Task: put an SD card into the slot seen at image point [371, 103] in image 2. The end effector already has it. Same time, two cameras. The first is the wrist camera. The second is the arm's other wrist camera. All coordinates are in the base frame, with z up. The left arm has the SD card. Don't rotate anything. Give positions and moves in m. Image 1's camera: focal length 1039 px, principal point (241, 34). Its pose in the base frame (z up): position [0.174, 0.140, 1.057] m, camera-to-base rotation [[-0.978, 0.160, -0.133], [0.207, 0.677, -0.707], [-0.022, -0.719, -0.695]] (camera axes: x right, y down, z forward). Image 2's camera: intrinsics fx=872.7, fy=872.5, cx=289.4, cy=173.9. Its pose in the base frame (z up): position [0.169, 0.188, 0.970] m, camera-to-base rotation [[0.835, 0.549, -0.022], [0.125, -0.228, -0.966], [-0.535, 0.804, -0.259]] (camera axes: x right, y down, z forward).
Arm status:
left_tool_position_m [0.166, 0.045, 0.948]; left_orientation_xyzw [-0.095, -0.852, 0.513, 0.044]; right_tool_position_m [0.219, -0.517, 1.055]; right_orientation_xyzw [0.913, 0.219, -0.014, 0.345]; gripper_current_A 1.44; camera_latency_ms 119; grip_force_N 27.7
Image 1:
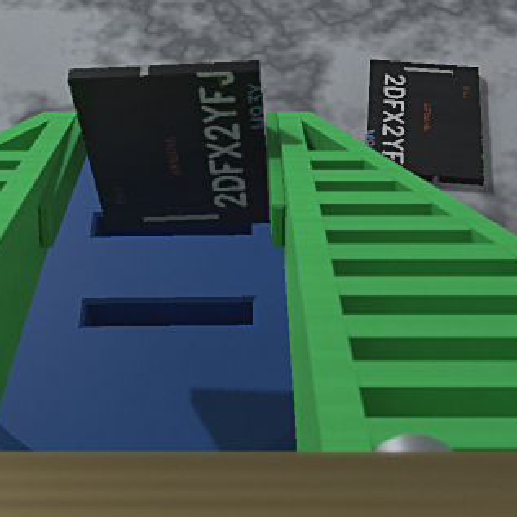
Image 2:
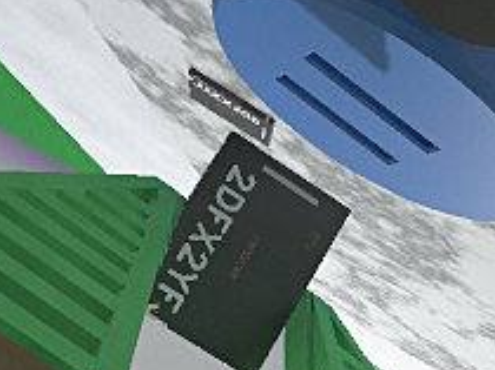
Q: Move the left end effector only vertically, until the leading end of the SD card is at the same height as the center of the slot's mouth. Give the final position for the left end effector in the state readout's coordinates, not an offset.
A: [0.166, 0.045, 0.932]
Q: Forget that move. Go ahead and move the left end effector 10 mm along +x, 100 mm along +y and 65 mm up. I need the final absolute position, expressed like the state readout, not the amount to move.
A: [0.176, 0.145, 1.013]
